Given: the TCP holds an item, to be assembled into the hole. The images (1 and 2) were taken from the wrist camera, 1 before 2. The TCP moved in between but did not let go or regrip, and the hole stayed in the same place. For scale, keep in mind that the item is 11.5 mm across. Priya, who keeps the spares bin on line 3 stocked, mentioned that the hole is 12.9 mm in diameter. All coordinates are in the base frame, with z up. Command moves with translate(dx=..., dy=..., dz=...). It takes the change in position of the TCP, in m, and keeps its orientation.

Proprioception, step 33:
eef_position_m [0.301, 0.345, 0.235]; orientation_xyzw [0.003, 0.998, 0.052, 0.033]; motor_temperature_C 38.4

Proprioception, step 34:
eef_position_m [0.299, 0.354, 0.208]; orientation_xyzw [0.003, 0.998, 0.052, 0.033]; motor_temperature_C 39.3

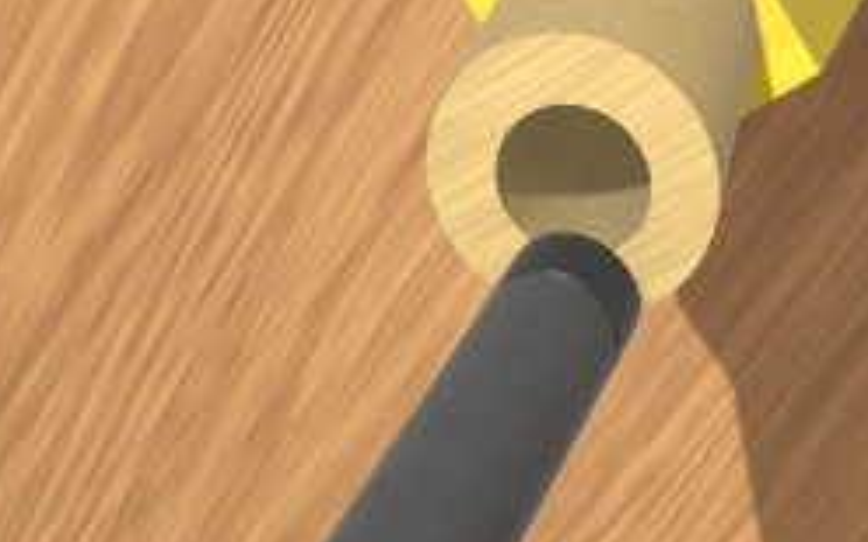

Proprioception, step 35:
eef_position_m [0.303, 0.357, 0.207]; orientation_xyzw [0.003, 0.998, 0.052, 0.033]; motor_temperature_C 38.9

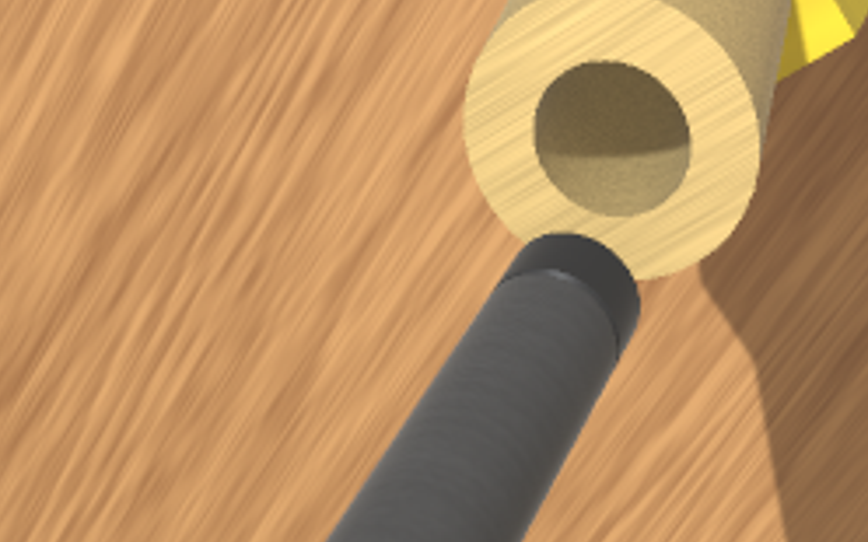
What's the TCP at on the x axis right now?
0.303
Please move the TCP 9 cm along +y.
translate(dx=0.000, dy=0.090, dz=0.000)
